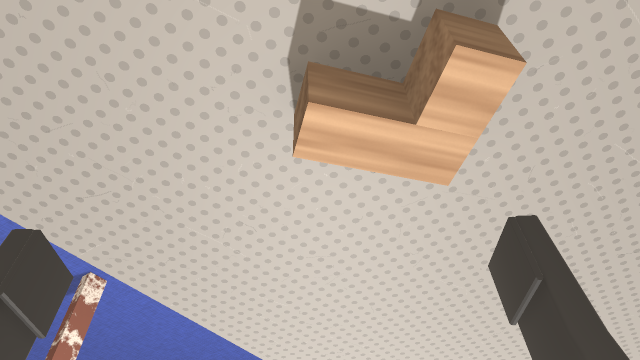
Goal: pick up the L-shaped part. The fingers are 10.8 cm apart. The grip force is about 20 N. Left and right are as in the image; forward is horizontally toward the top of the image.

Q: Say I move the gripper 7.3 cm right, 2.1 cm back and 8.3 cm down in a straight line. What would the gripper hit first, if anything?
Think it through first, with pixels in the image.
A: Path of the gripper's tip: (278, 248) to (463, 120)
Height above the table: 10.3 cm to 2.0 cm
After 9.7 cm, a finger hits the L-shaped part at (311, 153).
Answer: The L-shaped part
